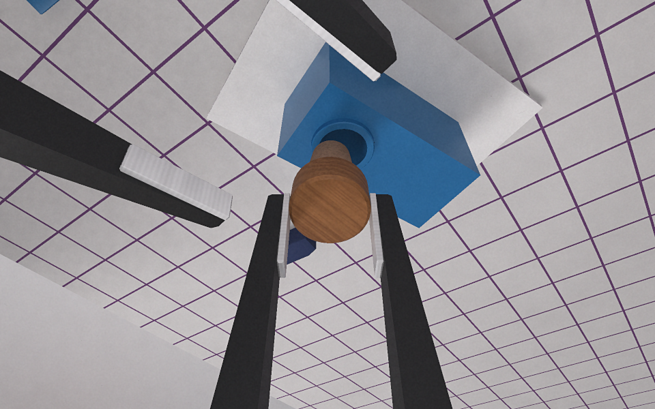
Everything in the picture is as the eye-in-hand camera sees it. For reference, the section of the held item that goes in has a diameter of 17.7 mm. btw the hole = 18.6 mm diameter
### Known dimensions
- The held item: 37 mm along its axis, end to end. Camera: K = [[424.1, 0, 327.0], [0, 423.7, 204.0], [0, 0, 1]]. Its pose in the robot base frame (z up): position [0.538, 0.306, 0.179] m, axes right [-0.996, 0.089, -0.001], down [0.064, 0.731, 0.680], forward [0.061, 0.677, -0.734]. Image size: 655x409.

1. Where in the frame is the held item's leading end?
(331, 157)
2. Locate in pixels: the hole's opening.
(342, 149)
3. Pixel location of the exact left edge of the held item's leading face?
(312, 158)
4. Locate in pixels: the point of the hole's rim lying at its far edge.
(343, 169)
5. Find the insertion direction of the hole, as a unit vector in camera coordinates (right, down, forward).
[0.00, -0.68, 0.73]
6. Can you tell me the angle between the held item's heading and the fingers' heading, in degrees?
12.7
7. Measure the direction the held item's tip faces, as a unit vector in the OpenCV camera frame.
[0.02, -0.53, 0.85]
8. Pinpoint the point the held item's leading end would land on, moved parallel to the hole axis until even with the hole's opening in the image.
(331, 152)
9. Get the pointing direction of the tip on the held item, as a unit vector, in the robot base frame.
[0.00, 0.18, -0.98]
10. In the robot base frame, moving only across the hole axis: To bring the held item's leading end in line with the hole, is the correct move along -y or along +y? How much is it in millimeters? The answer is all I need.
1 mm -y
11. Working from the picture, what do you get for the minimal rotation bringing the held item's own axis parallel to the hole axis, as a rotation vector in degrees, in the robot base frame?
[-11, 0, 0]
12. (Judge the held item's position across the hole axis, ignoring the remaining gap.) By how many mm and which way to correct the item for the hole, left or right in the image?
4 mm right
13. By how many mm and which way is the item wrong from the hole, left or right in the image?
4 mm left
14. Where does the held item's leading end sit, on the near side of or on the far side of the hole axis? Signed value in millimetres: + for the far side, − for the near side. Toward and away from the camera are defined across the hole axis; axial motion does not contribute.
1
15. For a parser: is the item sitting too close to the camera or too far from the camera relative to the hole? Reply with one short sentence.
It is too far from the camera.
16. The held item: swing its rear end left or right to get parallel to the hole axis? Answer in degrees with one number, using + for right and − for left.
0.6
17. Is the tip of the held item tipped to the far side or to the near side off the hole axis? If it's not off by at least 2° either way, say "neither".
far side
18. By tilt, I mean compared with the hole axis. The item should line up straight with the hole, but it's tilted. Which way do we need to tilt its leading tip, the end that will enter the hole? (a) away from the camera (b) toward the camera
b
